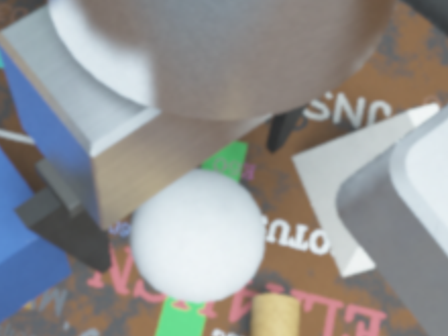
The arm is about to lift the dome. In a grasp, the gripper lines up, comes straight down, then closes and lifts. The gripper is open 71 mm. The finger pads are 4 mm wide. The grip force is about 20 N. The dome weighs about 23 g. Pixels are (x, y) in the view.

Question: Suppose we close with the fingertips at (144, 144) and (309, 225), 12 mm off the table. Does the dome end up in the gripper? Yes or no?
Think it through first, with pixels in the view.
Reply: Way in: clear.
The fingers overlap it by 7 mm from their tips.
They only catch its edge, so the first finger pushes it aside.
Answer: No
